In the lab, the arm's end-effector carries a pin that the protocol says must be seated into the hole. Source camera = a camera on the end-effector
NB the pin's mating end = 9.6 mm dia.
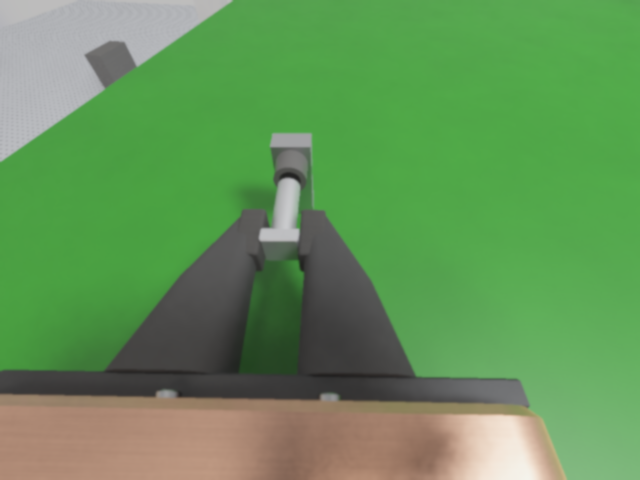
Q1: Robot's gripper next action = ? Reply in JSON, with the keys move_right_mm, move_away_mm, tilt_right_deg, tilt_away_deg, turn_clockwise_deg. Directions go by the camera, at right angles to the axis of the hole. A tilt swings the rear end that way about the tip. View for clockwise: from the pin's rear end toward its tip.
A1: {"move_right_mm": 0.1, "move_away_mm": 0.1, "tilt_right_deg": 0, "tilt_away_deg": 0, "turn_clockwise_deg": 0}
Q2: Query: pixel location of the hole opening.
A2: [289, 180]
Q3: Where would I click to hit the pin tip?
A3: [288, 187]
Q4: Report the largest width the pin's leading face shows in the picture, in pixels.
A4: 22
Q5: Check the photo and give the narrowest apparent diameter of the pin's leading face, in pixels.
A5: 16
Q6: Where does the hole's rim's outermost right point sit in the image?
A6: [300, 182]
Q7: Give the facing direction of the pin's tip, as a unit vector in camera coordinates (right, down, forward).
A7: [0.02, -0.80, 0.60]
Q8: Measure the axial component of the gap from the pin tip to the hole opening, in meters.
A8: 0.0042
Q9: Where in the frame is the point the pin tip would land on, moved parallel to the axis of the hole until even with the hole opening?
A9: [289, 180]
